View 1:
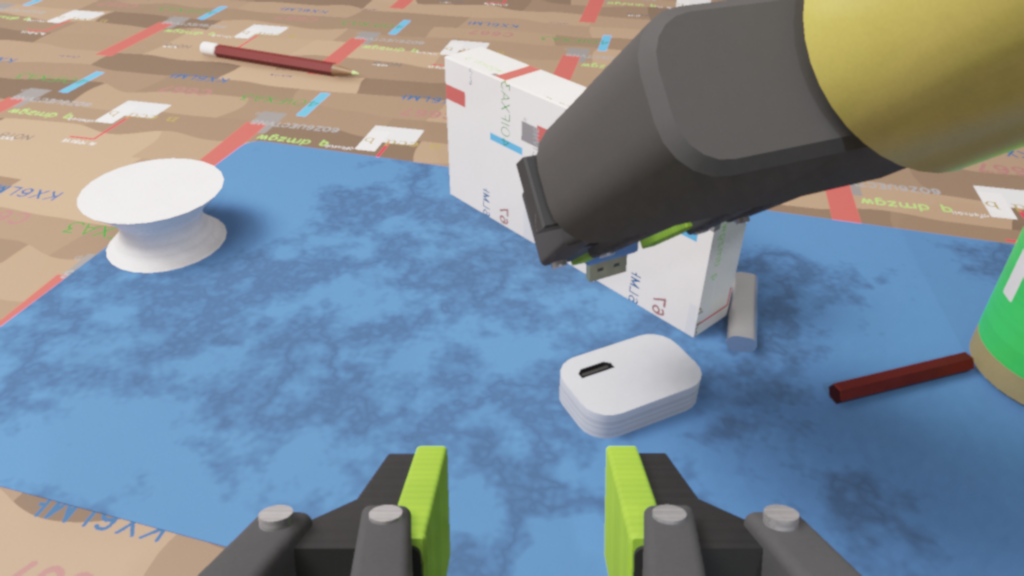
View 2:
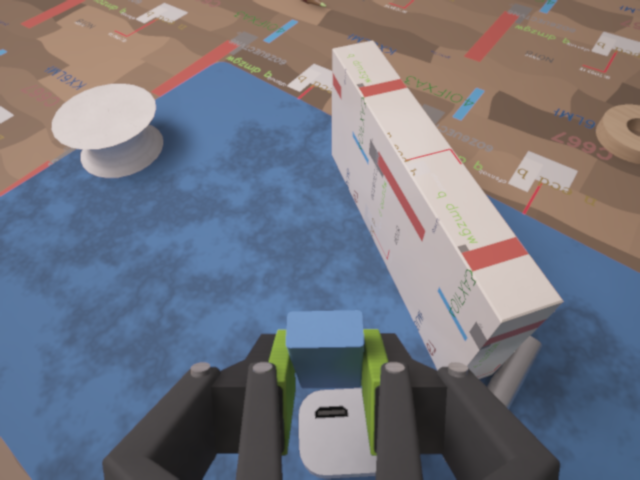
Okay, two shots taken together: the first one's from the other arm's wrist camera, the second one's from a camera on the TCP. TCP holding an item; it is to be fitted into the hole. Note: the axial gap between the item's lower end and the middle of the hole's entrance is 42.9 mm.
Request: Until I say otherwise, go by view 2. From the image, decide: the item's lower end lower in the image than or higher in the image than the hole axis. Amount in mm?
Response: 0.0 mm
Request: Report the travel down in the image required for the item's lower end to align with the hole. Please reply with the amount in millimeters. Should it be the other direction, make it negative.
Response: 0.0
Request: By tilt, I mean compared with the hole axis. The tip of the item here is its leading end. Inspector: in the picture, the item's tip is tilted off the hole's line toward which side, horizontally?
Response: Right
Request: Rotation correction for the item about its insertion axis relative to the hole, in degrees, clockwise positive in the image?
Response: -2.9
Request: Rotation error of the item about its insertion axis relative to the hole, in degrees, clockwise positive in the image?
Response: +2.9
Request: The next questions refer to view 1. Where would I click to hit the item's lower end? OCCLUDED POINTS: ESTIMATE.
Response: [604, 274]
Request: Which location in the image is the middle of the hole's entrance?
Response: [595, 369]
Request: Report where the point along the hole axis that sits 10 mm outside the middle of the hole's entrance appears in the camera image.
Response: [597, 348]
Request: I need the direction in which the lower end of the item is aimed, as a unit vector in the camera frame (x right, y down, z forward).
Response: [0.03, 0.80, 0.60]
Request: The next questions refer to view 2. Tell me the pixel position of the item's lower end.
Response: [331, 381]
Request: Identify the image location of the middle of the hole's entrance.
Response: [331, 411]
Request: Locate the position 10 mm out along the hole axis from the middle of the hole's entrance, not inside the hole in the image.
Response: [331, 406]
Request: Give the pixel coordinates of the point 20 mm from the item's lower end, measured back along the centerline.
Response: [329, 362]
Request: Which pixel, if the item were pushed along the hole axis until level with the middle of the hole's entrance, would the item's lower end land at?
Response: [331, 412]
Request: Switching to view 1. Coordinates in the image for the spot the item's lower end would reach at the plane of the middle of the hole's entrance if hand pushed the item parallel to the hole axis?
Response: [595, 369]
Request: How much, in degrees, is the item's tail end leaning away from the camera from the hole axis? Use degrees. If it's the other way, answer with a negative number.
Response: -1.5
